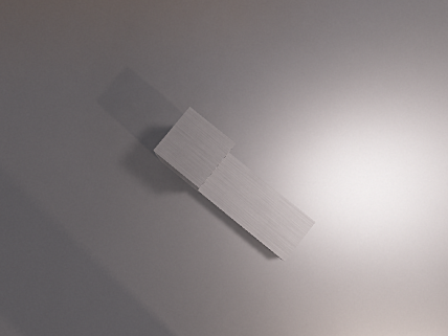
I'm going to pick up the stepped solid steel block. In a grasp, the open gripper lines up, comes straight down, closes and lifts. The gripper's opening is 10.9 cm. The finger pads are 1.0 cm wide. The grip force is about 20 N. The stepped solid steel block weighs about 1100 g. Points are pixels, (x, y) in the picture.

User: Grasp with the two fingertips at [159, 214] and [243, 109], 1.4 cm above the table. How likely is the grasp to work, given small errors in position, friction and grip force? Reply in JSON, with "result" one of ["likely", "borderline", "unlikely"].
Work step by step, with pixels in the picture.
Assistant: Way in: clear.
The fingers overlap it by 3.7 cm from their tips.
Width at the pads: 3.9 cm
Once gripped, the pads press on it head-on.
Weight: about 1100 g
Center of mass: [218, 174], 1.7 cm horizontally from the middle of where it's gripped
The pads can hold that.
Answer: {"result": "likely"}
